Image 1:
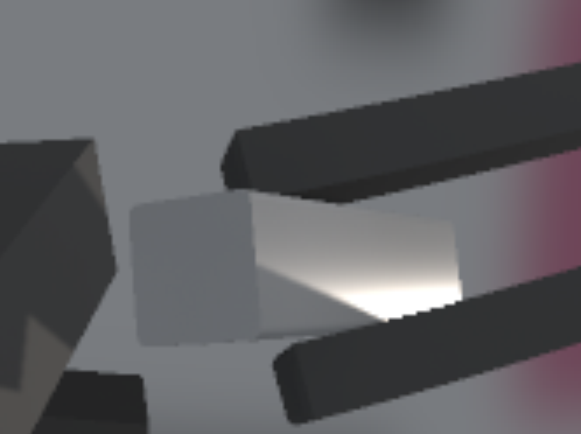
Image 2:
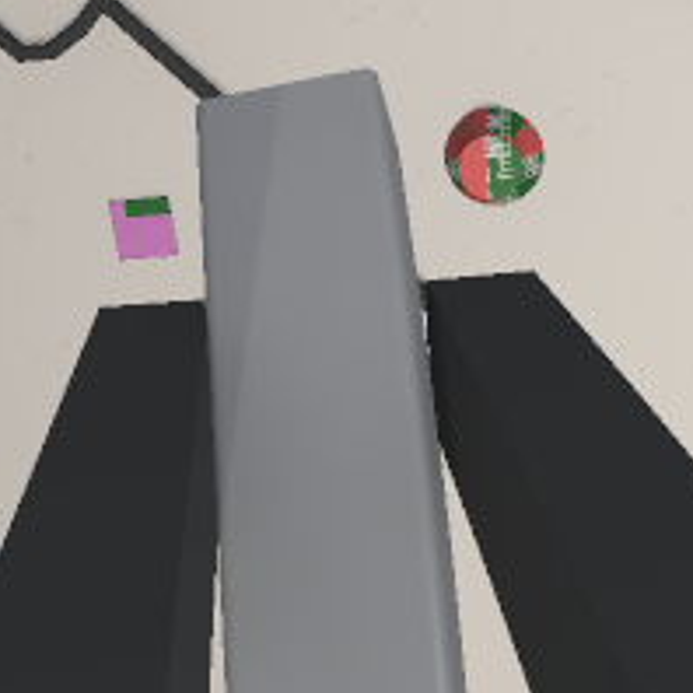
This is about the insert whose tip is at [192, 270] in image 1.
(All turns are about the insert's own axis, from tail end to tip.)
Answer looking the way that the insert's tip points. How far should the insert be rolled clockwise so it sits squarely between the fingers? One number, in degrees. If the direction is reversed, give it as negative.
11
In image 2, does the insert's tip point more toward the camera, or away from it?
Away
